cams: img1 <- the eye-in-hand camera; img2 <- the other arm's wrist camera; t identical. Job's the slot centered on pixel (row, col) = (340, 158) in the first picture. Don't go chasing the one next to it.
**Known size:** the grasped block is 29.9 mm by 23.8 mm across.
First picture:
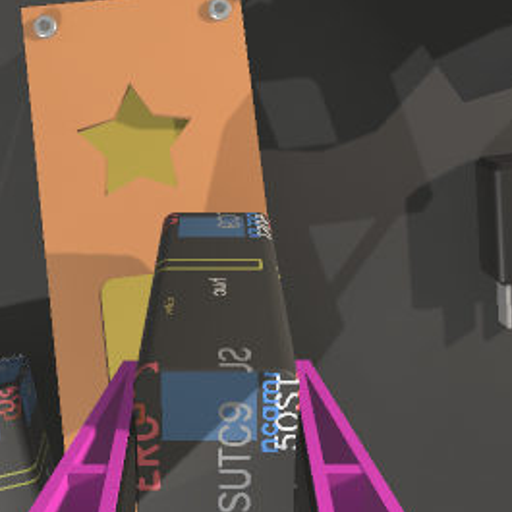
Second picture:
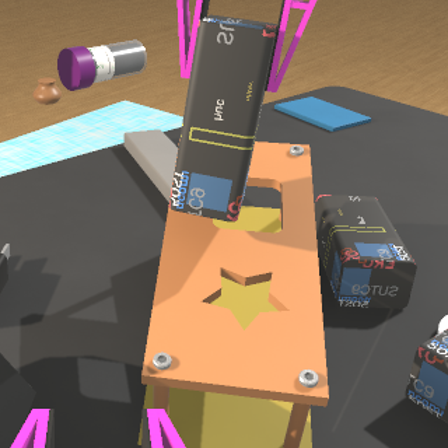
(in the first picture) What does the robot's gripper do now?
Swing the grasped block's rear end 3° to the right and 22° toward the top of the picture, pivoting on its tip. Roll it 6° anticlockwise, as seen from its rear end. Shift the grasped block 13.2 mm to the left and 16.4 mm toward the bottom of the picture. Then slide it straight in.
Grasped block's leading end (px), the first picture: [216, 273]
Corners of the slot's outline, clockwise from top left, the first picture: [97, 280], [203, 267], [219, 401], [111, 415]
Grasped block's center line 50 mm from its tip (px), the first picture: [216, 405]
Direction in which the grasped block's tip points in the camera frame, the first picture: [0.00, -0.28, 0.96]
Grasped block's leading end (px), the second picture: [207, 203]
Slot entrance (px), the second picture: [248, 202]
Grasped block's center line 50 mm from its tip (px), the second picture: [232, 62]
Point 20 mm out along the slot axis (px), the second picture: [253, 160]
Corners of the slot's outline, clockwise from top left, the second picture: [216, 174], [281, 179], [283, 233], [211, 227]
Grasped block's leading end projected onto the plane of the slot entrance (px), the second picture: [205, 225]
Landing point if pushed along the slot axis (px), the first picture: [214, 270]
